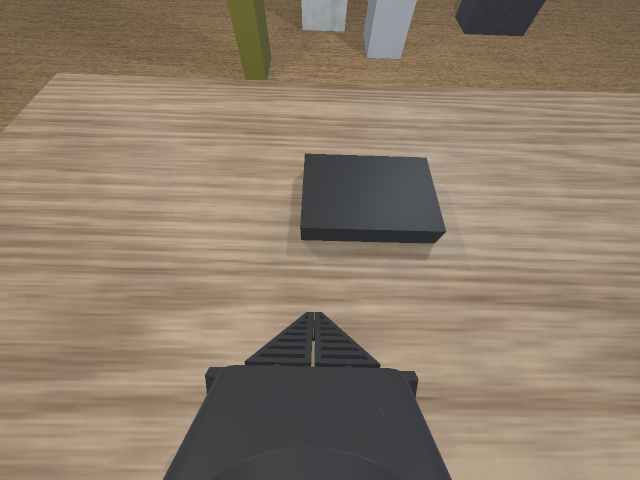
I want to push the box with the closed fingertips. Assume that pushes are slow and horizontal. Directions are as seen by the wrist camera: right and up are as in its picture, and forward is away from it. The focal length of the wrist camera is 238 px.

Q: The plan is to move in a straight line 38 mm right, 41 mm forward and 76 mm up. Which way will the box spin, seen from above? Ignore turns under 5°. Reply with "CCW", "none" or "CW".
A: none
